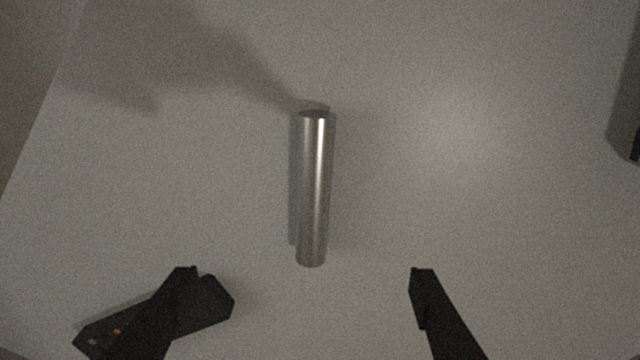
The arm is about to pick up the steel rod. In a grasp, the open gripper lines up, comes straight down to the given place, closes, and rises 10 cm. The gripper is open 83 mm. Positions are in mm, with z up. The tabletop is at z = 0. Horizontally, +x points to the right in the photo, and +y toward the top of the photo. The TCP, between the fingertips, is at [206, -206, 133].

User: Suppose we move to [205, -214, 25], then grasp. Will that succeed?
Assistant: No.

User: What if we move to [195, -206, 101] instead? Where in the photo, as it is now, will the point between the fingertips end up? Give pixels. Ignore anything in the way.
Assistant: [283, 231]

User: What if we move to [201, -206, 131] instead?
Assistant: [290, 275]

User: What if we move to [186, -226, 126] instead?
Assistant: [258, 301]

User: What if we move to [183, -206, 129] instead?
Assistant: [245, 270]

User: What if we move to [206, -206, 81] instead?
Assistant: [310, 211]

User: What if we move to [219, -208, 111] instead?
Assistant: [334, 248]

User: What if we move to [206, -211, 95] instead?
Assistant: [308, 233]
